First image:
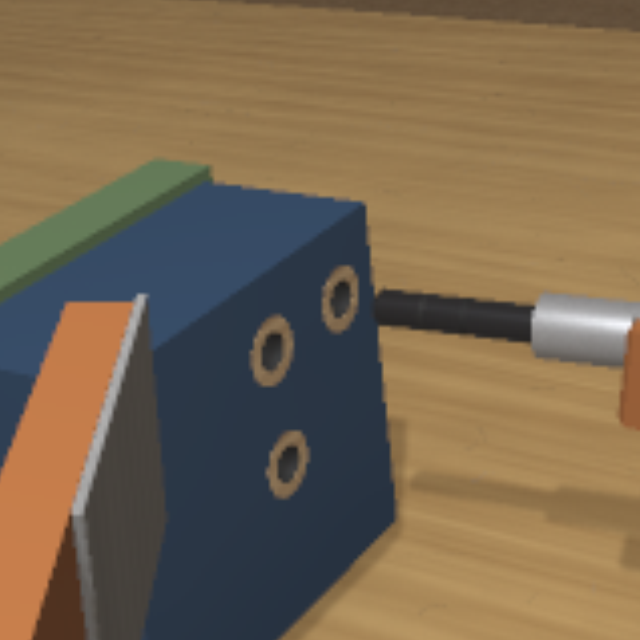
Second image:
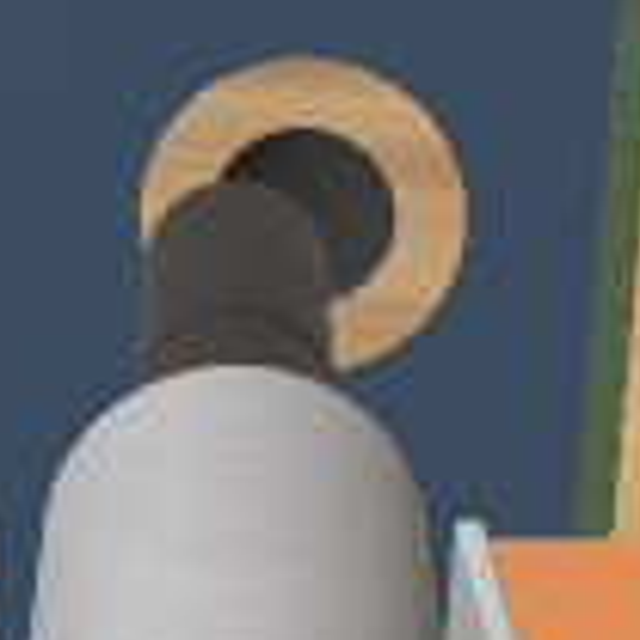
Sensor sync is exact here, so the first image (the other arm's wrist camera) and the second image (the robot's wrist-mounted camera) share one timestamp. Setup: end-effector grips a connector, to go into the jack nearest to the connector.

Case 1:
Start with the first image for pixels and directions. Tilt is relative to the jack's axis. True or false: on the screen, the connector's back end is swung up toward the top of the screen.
True
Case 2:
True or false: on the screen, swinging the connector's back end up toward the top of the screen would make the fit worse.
True
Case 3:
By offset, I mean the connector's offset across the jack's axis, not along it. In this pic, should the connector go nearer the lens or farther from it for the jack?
Farther
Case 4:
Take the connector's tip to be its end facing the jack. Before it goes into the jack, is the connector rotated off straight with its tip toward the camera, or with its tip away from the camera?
It's rotated with its tip toward the camera.
